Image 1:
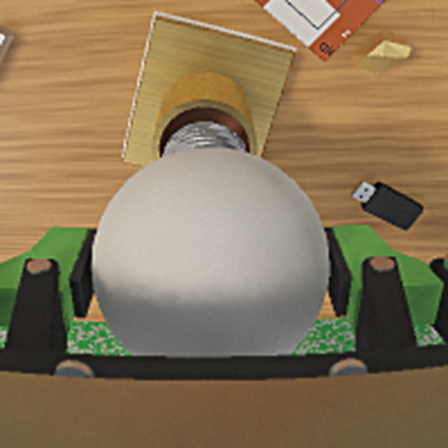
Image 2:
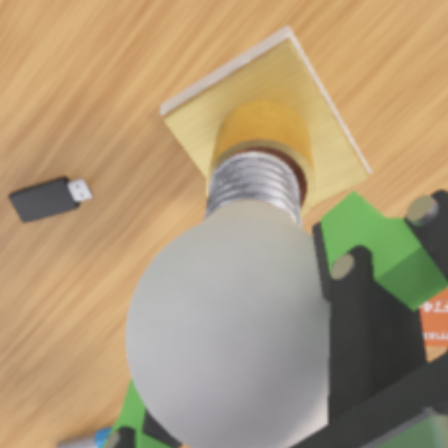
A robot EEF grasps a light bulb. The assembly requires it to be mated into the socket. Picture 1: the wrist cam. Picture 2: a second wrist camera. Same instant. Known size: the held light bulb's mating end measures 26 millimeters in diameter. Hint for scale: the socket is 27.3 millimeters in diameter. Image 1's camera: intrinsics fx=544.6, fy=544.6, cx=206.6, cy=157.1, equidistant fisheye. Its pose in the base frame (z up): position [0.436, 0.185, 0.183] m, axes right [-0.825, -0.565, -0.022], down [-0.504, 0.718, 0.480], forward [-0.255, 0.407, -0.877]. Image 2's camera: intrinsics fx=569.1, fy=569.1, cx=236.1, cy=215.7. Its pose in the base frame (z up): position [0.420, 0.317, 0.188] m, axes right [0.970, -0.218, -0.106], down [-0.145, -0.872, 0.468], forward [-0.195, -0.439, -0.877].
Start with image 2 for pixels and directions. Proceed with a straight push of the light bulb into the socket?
Not yet. Tilt the light bulb's back end 2 degrees towards the camera, pivoting on its leading end. Shift the light bulb 2 mm right and 1 mm away from the camera. Then slide it straight in.
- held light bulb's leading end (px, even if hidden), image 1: (205, 160)
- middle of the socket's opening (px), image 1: (204, 149)
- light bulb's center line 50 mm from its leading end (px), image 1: (209, 250)
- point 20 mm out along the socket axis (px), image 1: (203, 179)
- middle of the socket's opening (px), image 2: (260, 189)
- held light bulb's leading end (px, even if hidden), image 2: (254, 189)
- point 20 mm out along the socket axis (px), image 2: (258, 226)
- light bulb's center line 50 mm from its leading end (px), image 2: (247, 312)
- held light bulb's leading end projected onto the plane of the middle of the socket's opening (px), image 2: (254, 184)
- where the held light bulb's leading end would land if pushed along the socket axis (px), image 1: (205, 156)
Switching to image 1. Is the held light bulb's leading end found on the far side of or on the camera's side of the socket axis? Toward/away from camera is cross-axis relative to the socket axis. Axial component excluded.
far side
